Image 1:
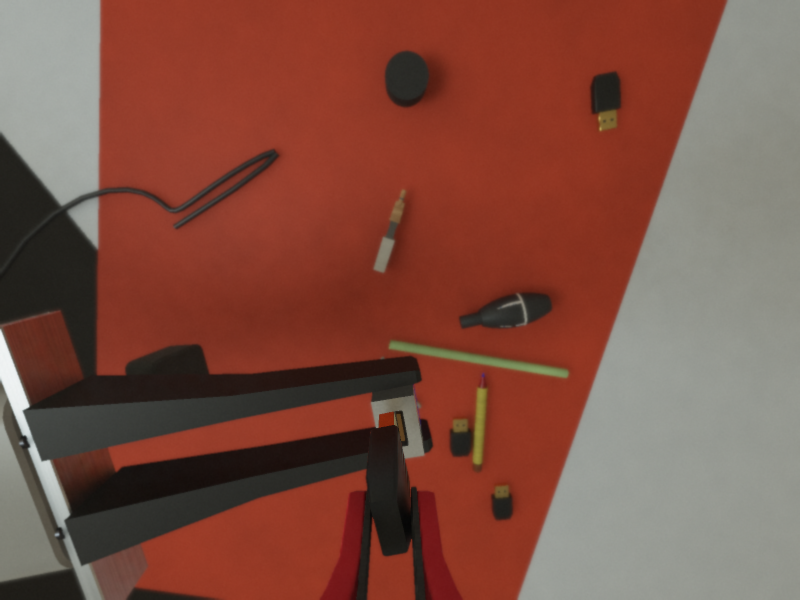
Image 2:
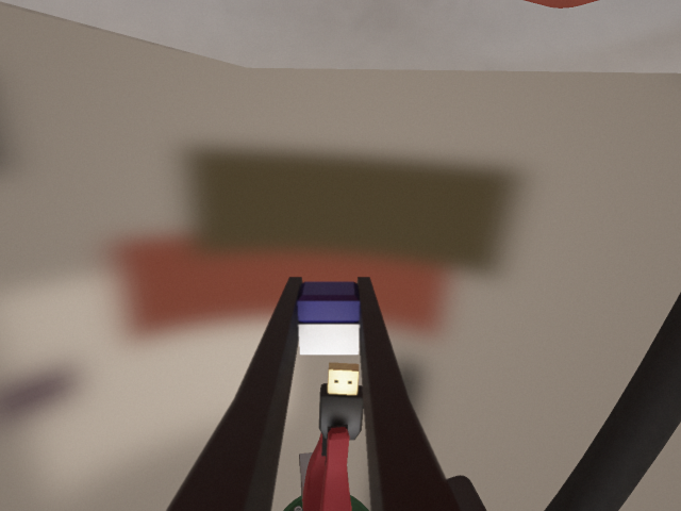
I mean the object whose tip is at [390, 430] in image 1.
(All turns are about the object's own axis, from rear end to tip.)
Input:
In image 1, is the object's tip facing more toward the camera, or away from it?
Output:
Away
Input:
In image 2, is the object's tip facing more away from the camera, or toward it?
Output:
Toward
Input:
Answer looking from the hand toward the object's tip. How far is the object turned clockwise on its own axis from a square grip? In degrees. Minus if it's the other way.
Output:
-12
